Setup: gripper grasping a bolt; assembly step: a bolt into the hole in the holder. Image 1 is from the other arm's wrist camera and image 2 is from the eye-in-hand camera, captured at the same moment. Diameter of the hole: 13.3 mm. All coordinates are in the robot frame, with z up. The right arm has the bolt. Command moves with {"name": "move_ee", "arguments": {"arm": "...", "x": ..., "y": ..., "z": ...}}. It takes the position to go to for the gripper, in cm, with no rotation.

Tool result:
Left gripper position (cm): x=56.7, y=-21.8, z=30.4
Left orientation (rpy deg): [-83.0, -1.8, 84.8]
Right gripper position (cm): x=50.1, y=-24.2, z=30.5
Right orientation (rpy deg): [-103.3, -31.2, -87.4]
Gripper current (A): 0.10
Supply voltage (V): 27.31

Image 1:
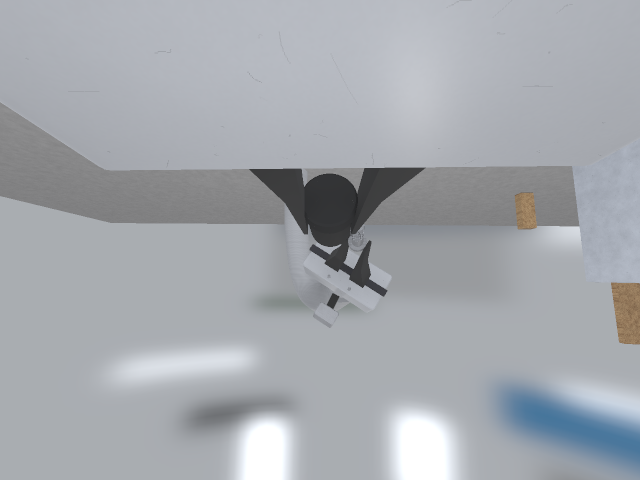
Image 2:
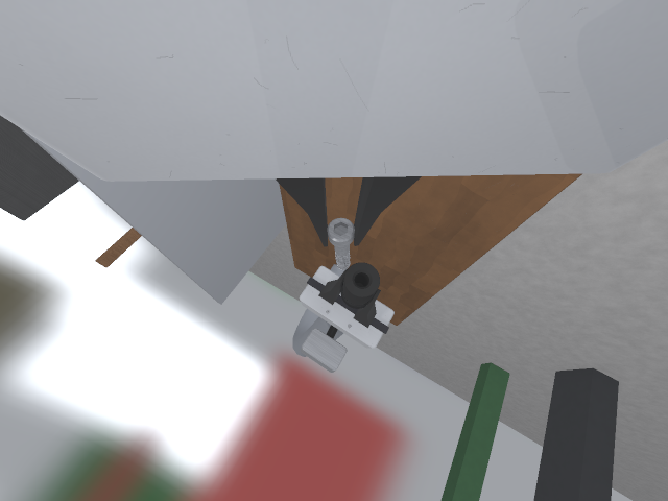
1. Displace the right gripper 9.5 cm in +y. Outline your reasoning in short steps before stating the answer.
Now at x=50.1, y=-24.2, z=30.5
Move by x=0.0, y=9.5, z=0.0
x: 50.1 + 0.0 = 50.1
y: -24.2 + 9.5 = -14.7
z: 30.5 + 0.0 = 30.5
=> {"name": "move_ee", "arguments": {"arm": "right", "x": 50.1, "y": -14.7, "z": 30.5}}
